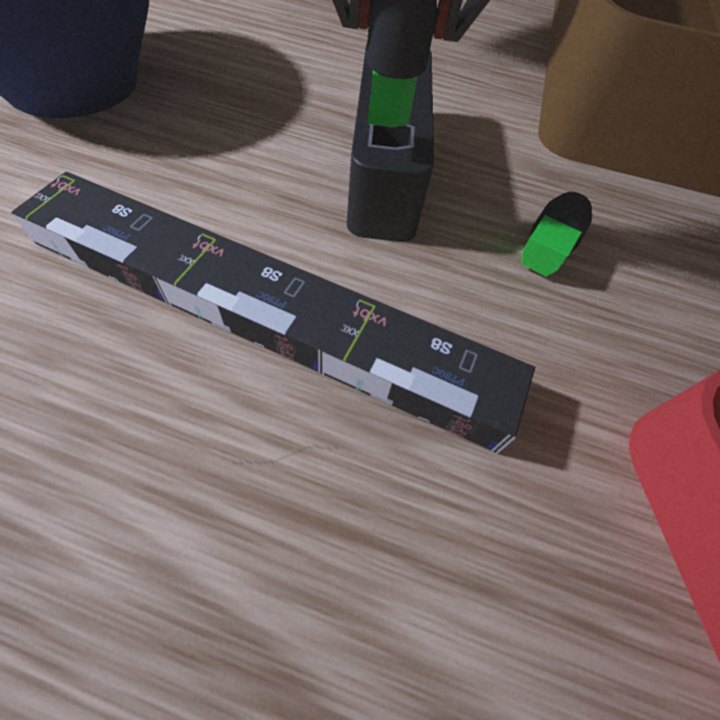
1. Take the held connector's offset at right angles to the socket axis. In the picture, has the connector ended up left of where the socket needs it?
Yes

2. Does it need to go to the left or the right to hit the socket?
right

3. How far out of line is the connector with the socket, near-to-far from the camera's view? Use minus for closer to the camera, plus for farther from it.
-6.6 mm

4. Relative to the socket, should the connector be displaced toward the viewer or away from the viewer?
Away from the viewer

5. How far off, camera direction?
6.6 mm too close to the camera.
